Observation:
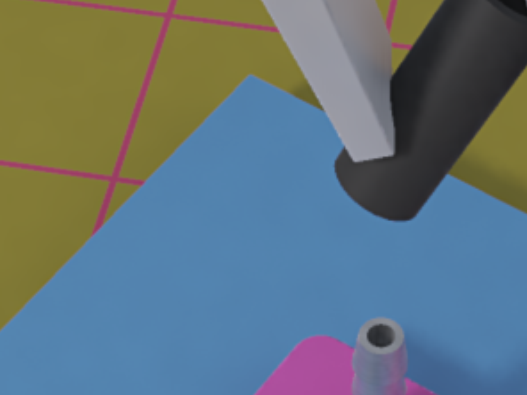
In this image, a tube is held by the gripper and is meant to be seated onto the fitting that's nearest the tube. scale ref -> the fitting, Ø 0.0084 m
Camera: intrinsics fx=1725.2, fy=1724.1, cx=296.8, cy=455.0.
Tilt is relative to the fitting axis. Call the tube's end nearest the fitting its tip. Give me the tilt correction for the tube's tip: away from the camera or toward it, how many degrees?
Away from the camera, 14.3°

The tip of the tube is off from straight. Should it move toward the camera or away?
away

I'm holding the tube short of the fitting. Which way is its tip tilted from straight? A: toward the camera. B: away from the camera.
A

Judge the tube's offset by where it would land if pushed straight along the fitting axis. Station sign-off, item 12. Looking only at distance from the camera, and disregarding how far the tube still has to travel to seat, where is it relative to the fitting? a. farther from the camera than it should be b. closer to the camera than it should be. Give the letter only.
a

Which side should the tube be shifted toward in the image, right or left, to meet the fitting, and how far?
Right, 2 mm

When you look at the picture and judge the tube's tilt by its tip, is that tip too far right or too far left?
The tip is too far left.

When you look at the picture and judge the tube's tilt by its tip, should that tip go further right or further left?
The tip should go further right.
